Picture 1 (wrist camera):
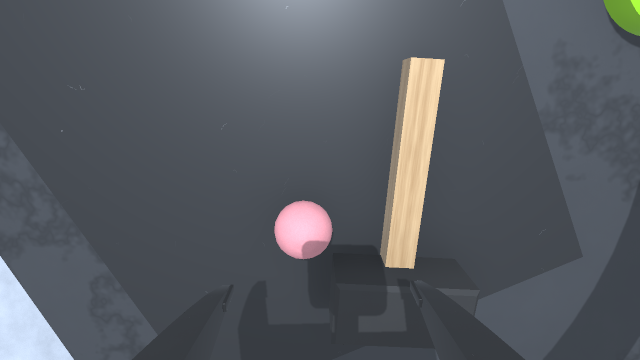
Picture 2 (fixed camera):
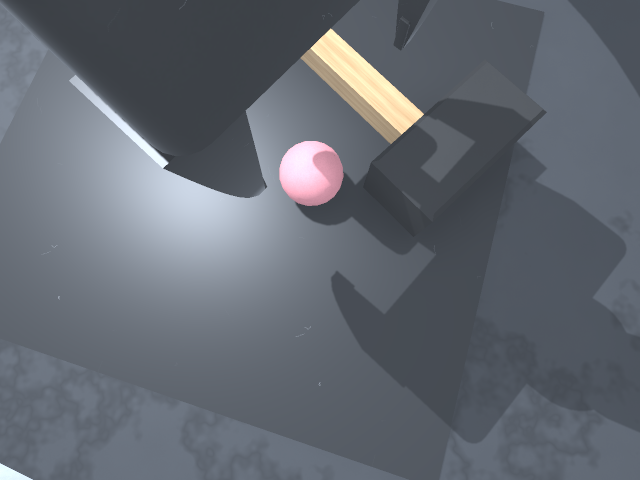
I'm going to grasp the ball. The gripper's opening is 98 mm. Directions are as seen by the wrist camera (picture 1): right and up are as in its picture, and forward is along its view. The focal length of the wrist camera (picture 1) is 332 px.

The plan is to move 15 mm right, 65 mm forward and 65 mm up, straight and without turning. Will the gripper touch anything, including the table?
Yes

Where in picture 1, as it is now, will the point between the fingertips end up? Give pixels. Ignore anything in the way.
[341, 171]

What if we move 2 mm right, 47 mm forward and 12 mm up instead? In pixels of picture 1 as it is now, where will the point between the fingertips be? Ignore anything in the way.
[324, 248]

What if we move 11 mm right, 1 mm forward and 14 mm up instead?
[341, 261]
